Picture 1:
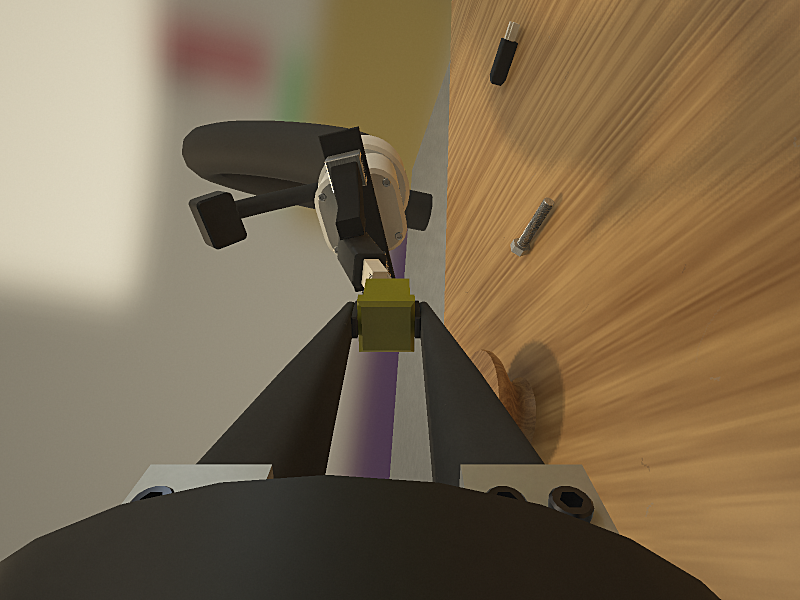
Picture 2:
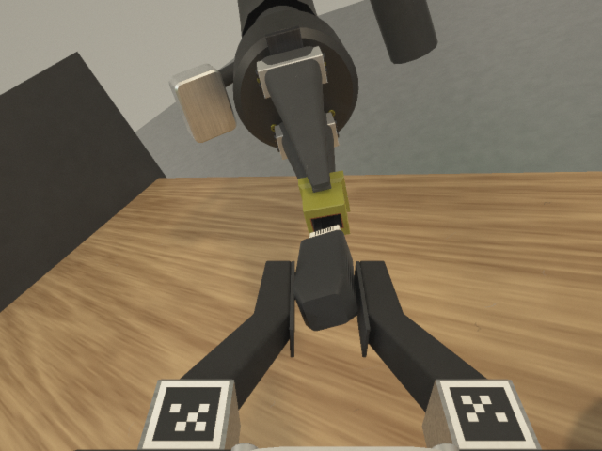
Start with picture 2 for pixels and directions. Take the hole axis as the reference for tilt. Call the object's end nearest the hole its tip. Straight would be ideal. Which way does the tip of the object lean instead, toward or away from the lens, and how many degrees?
Away from the lens, 18°

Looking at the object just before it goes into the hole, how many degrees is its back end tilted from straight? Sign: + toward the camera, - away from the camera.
+18°

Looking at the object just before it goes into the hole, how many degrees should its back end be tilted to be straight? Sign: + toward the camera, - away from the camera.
-18°

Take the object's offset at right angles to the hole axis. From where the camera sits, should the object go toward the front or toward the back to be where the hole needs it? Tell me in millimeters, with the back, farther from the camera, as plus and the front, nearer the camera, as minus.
+4.0 mm

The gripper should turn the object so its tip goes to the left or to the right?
So the tip goes to the left.

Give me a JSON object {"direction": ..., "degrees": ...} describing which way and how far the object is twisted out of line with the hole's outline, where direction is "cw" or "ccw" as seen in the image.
{"direction": "ccw", "degrees": 8}

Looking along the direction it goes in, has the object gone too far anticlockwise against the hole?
Yes

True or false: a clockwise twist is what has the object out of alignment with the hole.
False
